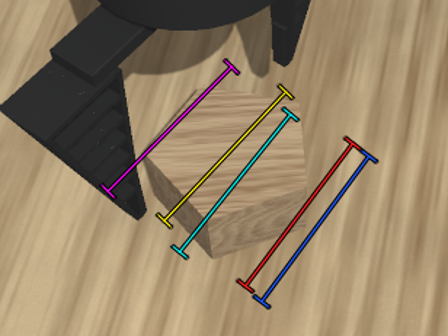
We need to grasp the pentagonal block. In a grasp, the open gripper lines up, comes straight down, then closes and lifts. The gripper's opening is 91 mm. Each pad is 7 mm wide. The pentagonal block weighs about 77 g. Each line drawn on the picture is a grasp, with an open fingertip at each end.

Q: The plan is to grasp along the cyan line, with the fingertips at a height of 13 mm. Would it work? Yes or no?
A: Yes
